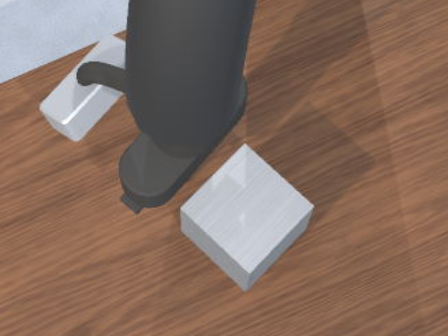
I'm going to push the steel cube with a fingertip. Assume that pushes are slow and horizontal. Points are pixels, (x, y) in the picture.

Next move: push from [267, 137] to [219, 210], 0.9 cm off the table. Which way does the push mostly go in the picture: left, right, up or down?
down

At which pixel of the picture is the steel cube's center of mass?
[245, 218]

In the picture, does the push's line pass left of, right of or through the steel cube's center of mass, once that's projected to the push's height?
Left of it

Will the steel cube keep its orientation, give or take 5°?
No
